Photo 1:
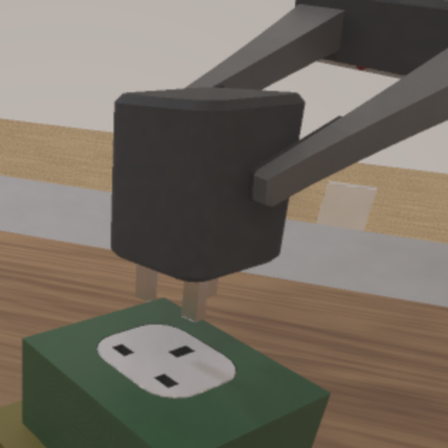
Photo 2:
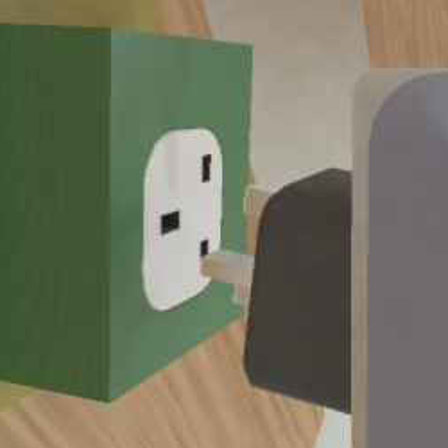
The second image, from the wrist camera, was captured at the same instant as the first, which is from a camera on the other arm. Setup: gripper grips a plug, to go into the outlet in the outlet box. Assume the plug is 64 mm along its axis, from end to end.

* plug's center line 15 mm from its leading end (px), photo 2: (285, 267)
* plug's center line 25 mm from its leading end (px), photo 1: (195, 227)
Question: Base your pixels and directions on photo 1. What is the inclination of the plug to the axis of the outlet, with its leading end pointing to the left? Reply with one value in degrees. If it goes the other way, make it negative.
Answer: -4.0
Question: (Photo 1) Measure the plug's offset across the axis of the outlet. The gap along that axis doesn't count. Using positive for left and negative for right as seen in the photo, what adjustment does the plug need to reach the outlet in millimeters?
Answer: +4.6 mm
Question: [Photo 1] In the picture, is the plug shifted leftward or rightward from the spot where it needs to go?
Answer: It's shifted rightward.
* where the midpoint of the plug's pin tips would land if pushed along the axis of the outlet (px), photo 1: (181, 342)
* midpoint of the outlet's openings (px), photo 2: (186, 217)
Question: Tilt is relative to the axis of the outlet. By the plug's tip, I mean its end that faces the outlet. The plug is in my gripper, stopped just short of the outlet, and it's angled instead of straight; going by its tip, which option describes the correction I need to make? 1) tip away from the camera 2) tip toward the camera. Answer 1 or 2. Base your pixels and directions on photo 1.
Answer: 1
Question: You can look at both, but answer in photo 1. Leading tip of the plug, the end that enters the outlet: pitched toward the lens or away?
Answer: Toward the lens
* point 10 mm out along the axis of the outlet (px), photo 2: (223, 221)
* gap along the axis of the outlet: 16.1 mm
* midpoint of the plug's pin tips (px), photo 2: (224, 253)
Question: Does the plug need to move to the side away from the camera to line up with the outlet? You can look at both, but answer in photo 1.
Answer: No
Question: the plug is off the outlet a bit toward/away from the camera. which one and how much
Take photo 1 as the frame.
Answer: away, 11.6 mm
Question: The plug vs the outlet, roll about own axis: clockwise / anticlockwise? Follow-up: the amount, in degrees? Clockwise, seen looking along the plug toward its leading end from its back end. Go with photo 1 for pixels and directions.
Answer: 1.5 degrees anticlockwise
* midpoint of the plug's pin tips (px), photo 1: (188, 301)
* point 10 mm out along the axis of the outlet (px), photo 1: (169, 331)
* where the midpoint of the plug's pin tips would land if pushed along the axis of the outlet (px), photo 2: (160, 244)
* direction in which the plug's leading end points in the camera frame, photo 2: [-0.94, -0.19, 0.28]
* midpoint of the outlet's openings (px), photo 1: (165, 357)
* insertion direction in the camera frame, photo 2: [-0.95, -0.10, 0.30]
